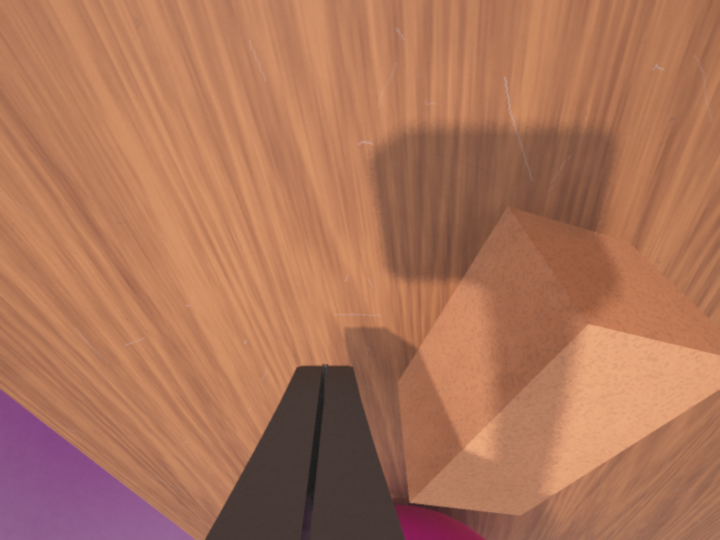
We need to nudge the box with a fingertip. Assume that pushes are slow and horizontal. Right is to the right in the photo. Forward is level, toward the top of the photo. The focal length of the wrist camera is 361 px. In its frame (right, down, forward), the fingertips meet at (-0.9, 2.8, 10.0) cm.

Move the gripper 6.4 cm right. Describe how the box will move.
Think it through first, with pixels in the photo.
The push goes from (326, 371) to (558, 370).
In the photo, it goes mostly right.
The center of mass is at (514, 376). Projected to the push's height, it's at (527, 408).
The push's line passes above the center of mass.
Pushing right, above the center of mass, turns it clockwise.
Answer: It slides, and turns clockwise by about 30° (seen from above).

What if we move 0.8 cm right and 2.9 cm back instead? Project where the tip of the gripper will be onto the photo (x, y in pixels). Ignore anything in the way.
(355, 426)

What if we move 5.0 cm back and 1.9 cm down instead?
(336, 408)

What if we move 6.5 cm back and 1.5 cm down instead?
(337, 435)

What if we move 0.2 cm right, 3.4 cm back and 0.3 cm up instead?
(338, 443)
